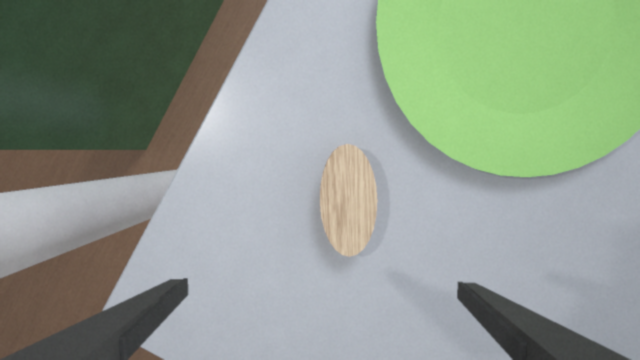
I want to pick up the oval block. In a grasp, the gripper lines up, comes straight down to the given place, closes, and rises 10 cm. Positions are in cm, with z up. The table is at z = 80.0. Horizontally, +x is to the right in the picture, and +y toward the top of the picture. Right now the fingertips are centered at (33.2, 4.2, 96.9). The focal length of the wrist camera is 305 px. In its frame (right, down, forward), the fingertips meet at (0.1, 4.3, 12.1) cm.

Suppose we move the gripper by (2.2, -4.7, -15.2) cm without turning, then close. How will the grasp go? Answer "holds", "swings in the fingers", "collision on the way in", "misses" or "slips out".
misses

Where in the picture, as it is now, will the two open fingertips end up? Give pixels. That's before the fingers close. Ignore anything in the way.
(288, 261) and (405, 263)

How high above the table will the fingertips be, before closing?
1.6 cm

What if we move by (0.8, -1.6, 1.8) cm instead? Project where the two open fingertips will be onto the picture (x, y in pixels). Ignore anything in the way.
(192, 352) and (501, 356)

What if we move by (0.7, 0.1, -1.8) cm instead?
(220, 265) and (453, 268)

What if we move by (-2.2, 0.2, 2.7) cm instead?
(78, 318) and (423, 323)

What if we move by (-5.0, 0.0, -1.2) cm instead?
(88, 273) and (329, 276)

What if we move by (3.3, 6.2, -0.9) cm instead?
(273, 130) and (535, 132)

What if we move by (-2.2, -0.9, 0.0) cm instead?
(134, 306) and (399, 310)

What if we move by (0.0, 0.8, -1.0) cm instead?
(198, 258) and (446, 261)

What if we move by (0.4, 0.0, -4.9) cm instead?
(233, 247) and (424, 249)
